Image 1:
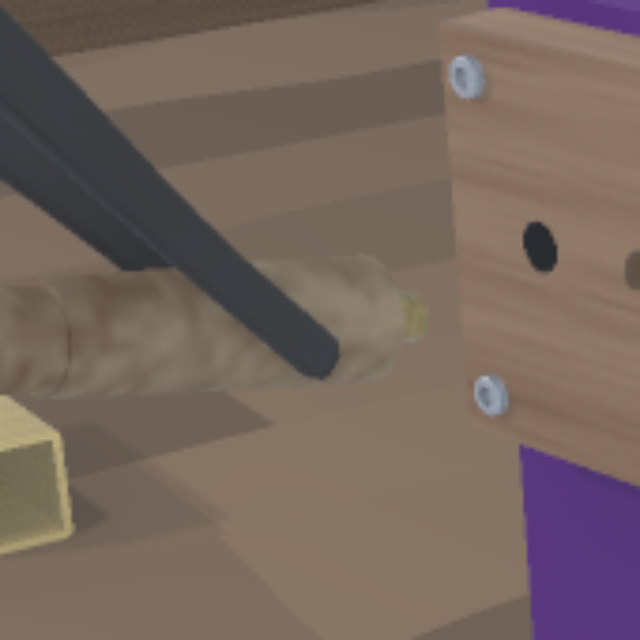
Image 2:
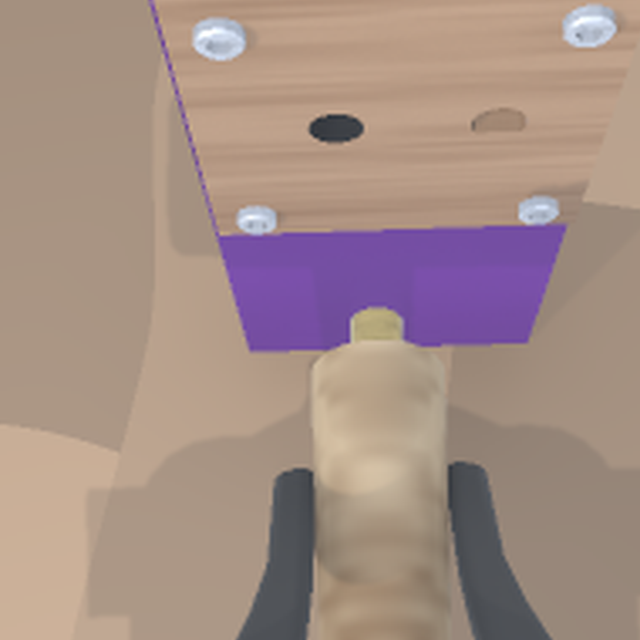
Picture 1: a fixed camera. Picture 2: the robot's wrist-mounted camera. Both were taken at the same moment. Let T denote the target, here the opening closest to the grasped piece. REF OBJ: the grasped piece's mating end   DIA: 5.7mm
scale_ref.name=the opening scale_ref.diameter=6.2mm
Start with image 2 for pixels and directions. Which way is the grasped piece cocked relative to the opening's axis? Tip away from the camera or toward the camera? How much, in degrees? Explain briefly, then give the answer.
If it were straight, the grasped piece would be seen about 69° from end-on
It's seen about 57° from end-on
Its rear end leans 69 - 57 = 12° toward the camera, so its tip points away from the camera
=> away, 12°
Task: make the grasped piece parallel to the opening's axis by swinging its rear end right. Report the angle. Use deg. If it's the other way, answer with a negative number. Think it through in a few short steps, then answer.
Tip at (376, 321)
30 mm back along its center line: (383, 578)
If it were straight, that would be at (386, 593)
The difference has a component of 3.0 px left
At about 9.83 px/mm, that's 3.0 / 9.83 = 0.3 mm
Its rear end leans asin(0.3 / 30) = 1° that way, so its tip points right
=> +1
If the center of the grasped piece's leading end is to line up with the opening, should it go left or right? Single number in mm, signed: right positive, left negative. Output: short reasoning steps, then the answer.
Tip at (376, 321), opening at (336, 128)
Gap along the axis ≈ 22.0 mm
Pushed straight in, it lands at (369, 137)
Its miss has a component of 33.3 px right
Scale that way ≈ 8.92 px/mm
Offset = 33.3 / 8.92 = 3.7 mm
=> -3.7
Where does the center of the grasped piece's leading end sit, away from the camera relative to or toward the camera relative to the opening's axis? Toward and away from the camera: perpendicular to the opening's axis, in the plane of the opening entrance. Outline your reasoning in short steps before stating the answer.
Image 2: tip at (376, 321), opening at (336, 128)
Image 1: tip at (413, 316), opening at (540, 247)
Let g be the gap along the axis, d the offset away from image 2's camera, and s the offset to the right in image 2
s ≈ 3.7 mm
In image 2 it looks 20.2 mm out along the axis: 0.87 g + 0.49 d - 0.01 s = 20.2
In image 1 it looks 3.3 mm across the axis (down is positive): 0.93 d + 0.36 s = 3.3
Solving: g = 22.1 mm, d = 2.1 mm
=> away
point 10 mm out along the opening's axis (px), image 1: (474, 266)
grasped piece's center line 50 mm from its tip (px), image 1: (25, 339)
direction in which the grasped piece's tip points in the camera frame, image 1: [0.74, -0.13, 0.67]
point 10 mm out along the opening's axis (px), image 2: (338, 211)
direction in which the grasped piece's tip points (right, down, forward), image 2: [-0.02, -0.91, 0.41]
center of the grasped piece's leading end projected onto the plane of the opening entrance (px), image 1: (562, 270)
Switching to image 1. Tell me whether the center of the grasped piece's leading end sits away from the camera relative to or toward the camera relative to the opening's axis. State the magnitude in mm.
toward, 2.7 mm
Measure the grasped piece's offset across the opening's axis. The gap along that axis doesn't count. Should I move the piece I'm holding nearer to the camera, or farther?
I should move it farther.
